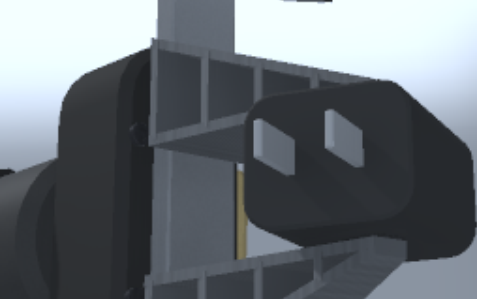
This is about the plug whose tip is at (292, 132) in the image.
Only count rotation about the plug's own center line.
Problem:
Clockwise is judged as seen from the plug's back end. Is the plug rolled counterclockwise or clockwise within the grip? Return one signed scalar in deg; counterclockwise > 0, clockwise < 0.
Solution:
0.0

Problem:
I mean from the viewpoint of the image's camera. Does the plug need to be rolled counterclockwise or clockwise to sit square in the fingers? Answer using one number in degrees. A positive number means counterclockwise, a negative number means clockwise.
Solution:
0.0

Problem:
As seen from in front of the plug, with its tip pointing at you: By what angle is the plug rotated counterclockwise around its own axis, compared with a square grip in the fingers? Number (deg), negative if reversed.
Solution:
0.0
